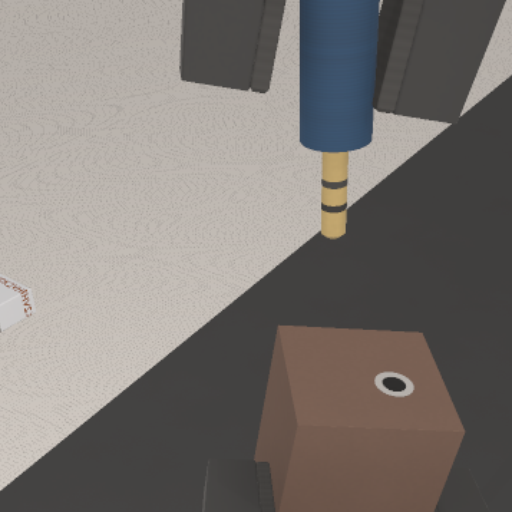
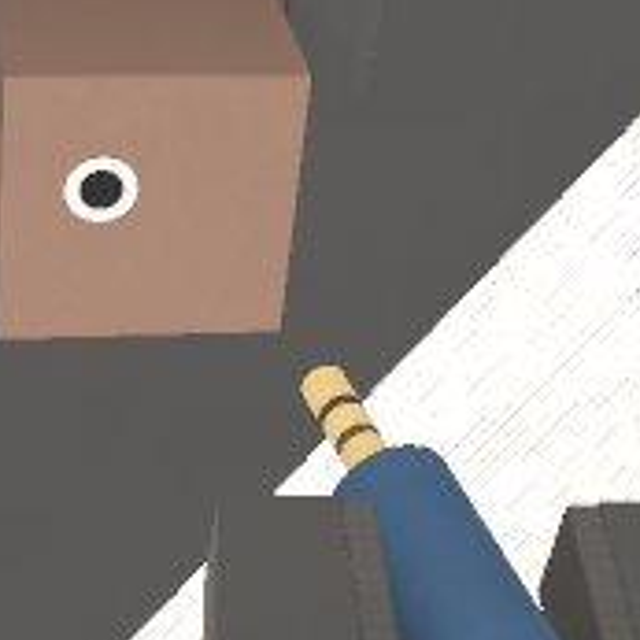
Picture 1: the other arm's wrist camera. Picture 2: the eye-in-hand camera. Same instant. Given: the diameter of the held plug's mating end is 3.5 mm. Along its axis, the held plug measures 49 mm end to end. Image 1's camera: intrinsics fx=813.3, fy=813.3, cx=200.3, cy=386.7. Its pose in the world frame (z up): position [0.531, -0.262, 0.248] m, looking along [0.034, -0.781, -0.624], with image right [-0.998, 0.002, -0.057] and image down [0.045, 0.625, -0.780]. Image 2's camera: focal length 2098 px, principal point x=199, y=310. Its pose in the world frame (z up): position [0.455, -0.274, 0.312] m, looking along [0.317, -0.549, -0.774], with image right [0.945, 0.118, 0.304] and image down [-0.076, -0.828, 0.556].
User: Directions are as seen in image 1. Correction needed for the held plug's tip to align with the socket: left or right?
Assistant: Right
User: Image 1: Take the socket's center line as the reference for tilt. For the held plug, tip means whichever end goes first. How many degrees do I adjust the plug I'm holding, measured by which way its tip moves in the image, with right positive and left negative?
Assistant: -9.4°
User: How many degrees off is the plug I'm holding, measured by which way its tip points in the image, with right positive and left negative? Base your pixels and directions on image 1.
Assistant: 9.4°
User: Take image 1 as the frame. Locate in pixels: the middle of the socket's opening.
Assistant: x=394, y=384
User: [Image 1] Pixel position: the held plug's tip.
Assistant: x=333, y=234
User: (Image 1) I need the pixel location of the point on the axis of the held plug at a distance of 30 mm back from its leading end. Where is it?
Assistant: x=339, y=9
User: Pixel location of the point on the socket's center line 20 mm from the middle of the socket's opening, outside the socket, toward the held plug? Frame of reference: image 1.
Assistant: x=426, y=277
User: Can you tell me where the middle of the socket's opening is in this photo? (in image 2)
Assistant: x=101, y=189
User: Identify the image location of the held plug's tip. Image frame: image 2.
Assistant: x=320, y=379
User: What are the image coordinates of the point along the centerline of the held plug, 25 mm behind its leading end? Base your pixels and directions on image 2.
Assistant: x=451, y=598
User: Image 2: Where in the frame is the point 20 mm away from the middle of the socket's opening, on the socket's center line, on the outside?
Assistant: x=133, y=321
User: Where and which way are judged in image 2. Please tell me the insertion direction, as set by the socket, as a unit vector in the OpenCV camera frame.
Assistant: [-0.16, -0.56, 0.81]
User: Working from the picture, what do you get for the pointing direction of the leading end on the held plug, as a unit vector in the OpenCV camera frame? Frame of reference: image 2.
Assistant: [-0.32, -0.58, 0.75]
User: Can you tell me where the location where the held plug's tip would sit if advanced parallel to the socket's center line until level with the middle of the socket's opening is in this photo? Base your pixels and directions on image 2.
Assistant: x=261, y=215
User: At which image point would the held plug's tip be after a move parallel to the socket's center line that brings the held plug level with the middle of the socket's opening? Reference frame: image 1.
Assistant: x=304, y=369
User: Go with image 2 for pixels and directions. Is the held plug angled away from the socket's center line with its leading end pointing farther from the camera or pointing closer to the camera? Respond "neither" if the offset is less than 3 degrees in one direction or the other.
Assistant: Closer
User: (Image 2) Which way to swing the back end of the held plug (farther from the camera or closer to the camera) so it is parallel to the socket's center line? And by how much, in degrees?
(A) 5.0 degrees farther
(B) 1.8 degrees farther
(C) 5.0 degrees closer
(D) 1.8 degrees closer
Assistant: C
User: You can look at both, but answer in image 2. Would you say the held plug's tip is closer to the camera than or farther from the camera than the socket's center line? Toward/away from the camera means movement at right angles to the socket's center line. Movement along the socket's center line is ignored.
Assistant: Farther
